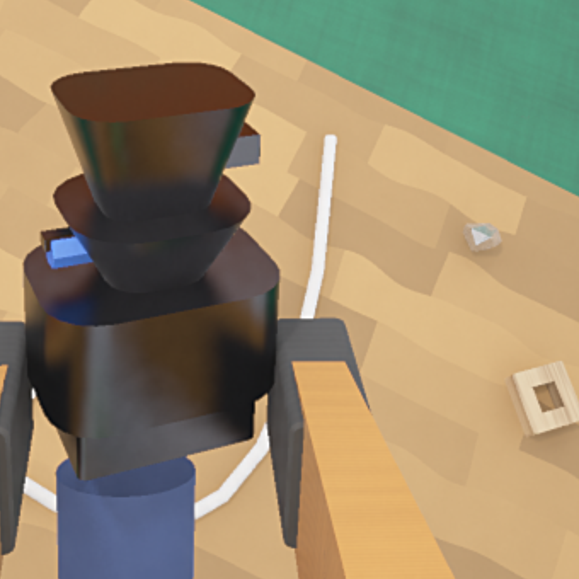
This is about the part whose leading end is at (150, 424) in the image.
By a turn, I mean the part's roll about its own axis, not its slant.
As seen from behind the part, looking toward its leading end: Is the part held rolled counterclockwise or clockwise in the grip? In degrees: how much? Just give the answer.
19° counterclockwise

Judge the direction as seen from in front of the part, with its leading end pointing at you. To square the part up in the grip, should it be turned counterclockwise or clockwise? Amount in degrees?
19° counterclockwise

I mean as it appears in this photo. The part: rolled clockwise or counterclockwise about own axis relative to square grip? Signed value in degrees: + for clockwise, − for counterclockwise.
-19
